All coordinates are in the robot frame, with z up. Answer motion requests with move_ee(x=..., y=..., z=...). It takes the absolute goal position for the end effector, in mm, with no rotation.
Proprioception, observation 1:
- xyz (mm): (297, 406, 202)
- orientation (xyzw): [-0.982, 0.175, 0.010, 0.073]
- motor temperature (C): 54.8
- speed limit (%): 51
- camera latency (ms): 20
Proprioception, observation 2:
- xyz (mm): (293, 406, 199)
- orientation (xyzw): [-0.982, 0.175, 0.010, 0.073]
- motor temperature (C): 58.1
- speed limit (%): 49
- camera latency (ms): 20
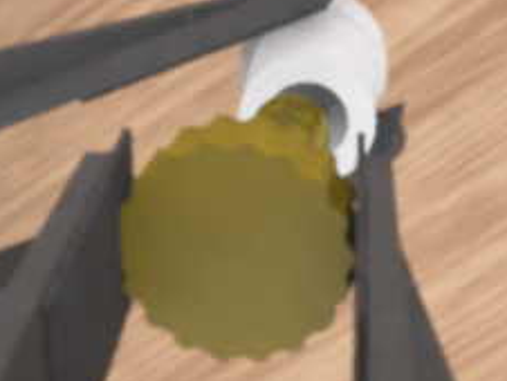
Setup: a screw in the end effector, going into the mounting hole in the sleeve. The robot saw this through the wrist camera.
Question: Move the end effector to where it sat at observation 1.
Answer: move_ee(x=297, y=406, z=202)

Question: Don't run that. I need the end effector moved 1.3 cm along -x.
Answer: move_ee(x=280, y=406, z=199)
